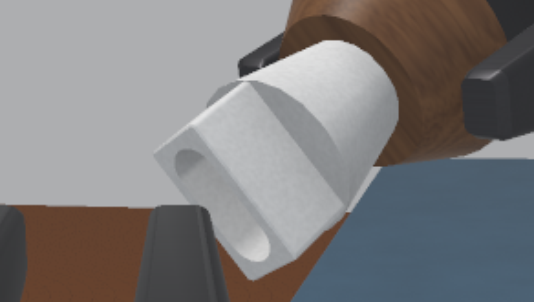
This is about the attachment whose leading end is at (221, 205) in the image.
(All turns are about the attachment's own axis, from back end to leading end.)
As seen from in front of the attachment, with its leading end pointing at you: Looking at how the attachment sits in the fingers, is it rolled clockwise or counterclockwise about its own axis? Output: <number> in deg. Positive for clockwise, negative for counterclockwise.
-30
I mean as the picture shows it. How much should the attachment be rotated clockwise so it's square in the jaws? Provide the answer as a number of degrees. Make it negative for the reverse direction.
30
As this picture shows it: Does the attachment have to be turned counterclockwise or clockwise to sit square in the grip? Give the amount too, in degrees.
30° clockwise
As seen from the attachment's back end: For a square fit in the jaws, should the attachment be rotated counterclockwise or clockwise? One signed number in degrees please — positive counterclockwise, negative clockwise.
30
